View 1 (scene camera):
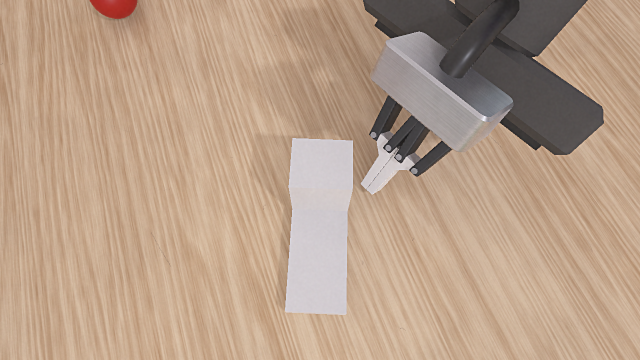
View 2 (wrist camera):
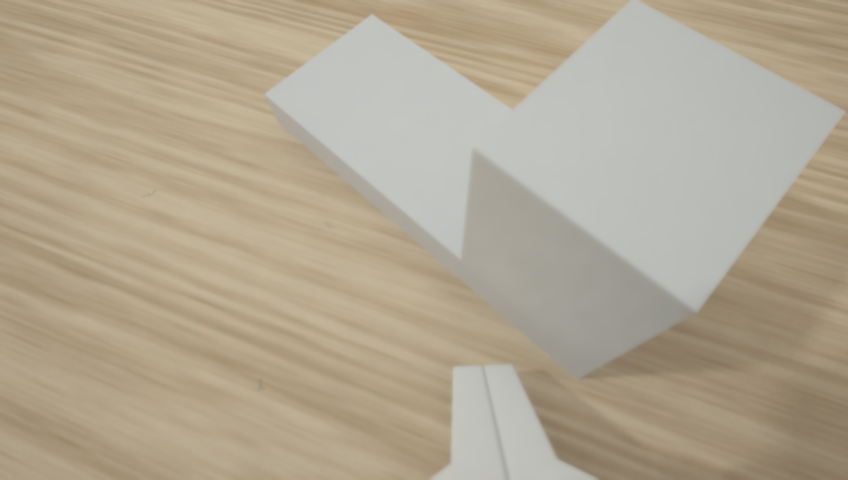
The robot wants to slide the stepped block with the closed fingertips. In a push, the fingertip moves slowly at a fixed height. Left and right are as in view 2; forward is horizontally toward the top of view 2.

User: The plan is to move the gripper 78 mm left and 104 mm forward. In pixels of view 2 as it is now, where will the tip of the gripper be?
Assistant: (220, 54)

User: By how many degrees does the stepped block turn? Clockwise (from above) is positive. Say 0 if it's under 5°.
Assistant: 0

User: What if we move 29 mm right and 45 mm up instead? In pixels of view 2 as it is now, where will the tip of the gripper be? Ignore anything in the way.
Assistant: (733, 361)
